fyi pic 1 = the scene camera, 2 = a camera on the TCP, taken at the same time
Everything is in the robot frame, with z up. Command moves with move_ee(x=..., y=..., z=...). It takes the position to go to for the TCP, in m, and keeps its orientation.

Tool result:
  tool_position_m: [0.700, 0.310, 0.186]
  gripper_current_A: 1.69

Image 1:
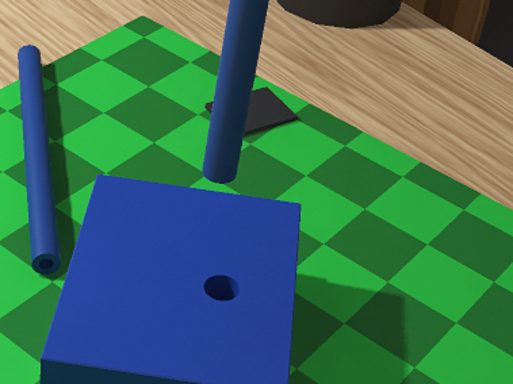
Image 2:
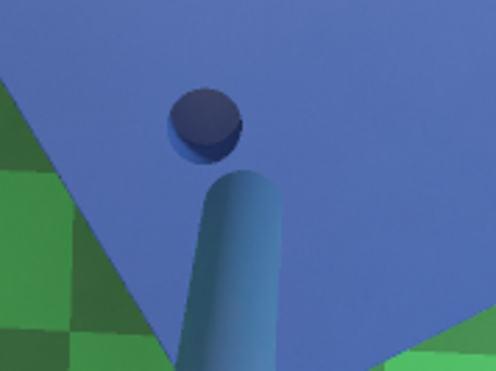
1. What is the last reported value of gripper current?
1.69 A
